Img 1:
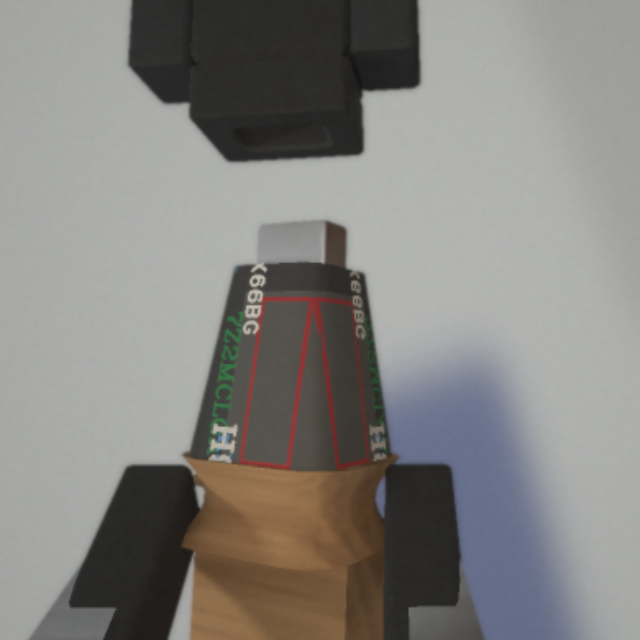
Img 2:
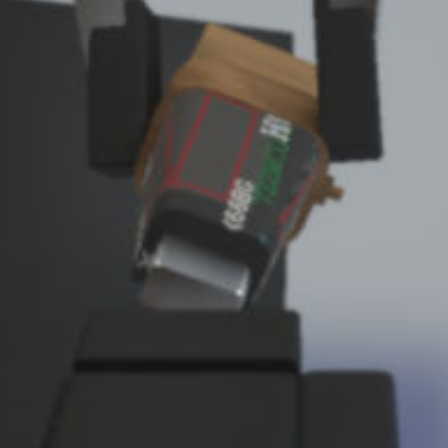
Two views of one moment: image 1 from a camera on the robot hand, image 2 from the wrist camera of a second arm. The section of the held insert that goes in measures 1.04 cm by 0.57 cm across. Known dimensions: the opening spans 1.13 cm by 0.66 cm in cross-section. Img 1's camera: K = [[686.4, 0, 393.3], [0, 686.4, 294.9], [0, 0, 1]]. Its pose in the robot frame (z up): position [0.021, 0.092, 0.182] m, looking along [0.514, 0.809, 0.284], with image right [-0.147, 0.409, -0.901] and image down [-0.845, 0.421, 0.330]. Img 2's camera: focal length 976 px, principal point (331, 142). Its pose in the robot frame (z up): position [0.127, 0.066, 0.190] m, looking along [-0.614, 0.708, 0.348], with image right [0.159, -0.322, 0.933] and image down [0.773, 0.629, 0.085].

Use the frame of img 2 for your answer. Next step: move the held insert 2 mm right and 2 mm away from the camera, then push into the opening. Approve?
No. That move goes the wrong way. Swing the held insert's rear end 4° left and 5° toward the camera, pivoting on its tip. Turn it 22° clockwise, as seen from its rear end. Move the held insert 2 mm right and 2 mm toward the camera. Then slide it straight in.
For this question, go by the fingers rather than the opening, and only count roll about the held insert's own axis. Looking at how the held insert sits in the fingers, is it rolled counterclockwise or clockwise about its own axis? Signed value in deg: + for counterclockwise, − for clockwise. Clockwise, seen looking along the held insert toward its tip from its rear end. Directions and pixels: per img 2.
27
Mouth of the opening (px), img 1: (282, 138)
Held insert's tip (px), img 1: (302, 226)
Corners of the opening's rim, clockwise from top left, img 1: (229, 130), (320, 124), (330, 146), (246, 151)
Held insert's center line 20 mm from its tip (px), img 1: (296, 387)
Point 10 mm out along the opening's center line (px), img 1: (281, 214)
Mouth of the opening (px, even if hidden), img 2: (199, 364)
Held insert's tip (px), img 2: (190, 298)
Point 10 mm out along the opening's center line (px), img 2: (211, 294)
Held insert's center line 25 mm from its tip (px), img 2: (227, 183)
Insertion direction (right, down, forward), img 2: [0.00, 0.53, -0.85]
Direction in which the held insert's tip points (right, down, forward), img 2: [-0.06, 0.45, -0.89]
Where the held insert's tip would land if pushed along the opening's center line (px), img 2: (176, 376)
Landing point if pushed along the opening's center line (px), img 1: (303, 142)
